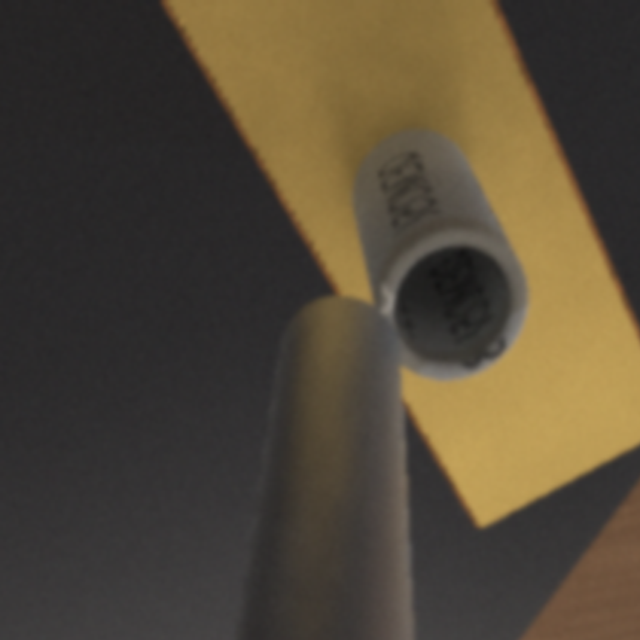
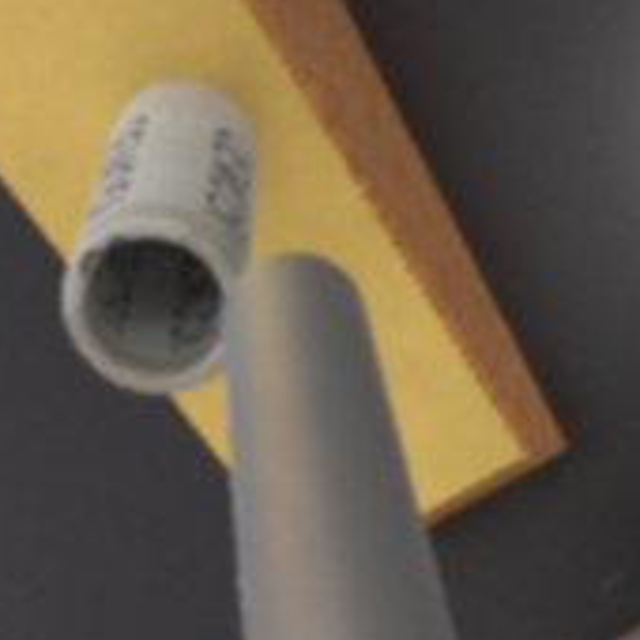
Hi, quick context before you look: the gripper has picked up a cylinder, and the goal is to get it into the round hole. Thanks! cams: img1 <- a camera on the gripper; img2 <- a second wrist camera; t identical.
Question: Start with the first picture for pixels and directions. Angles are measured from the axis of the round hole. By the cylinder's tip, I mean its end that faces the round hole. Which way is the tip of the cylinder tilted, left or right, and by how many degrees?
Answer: Right, 4 degrees
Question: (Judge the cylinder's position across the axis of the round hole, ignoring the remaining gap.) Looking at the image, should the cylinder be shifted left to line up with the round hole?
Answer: No
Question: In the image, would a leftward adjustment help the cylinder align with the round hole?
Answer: No
